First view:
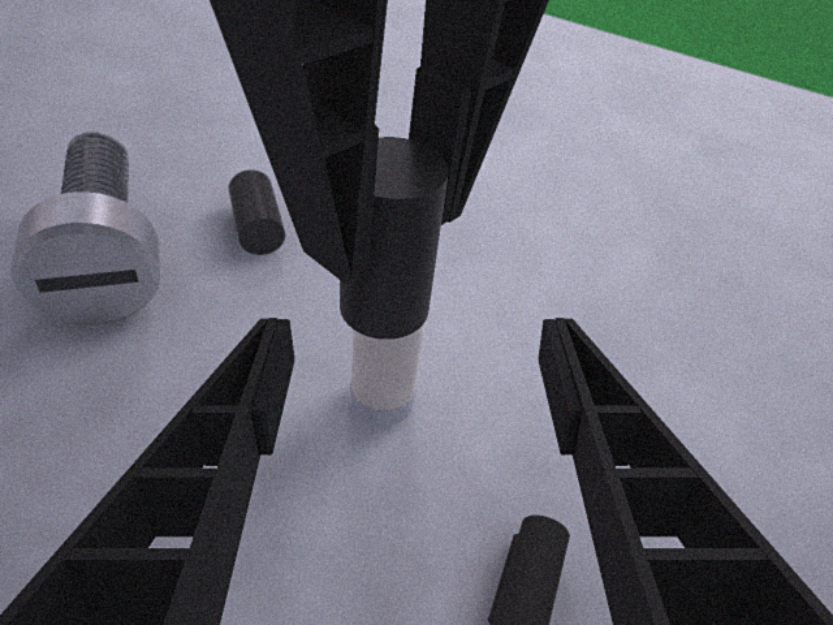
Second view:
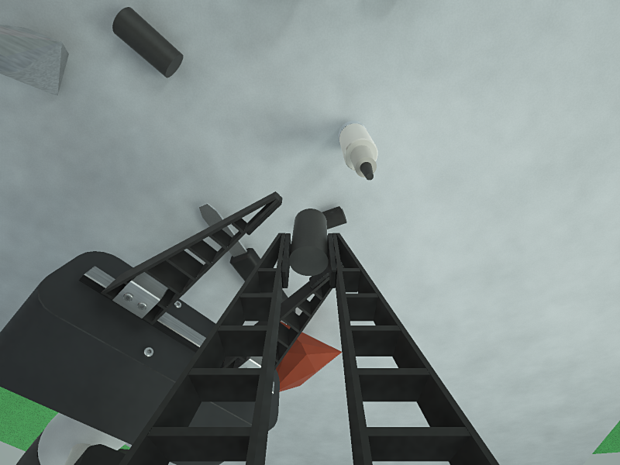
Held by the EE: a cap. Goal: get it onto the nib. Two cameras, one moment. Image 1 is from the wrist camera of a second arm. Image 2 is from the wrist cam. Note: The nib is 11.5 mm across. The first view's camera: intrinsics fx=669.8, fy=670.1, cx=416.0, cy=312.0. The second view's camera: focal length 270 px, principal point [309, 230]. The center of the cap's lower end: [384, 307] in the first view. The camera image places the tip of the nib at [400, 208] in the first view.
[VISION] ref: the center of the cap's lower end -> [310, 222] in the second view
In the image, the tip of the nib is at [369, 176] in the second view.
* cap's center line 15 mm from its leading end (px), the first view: [389, 241]
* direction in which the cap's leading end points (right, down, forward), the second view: [0.03, -0.57, 0.82]
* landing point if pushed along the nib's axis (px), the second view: [310, 217]
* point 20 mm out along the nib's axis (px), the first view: [408, 125]
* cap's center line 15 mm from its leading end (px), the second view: [309, 240]
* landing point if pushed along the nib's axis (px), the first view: [383, 322]
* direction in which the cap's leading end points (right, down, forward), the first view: [-0.08, 0.69, 0.72]
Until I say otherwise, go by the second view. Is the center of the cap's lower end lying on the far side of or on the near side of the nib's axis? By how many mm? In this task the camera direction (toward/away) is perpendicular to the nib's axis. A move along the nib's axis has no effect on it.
far side, 16.2 mm
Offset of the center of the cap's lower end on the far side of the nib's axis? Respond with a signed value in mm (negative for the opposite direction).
16.2
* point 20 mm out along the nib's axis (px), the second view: [378, 197]
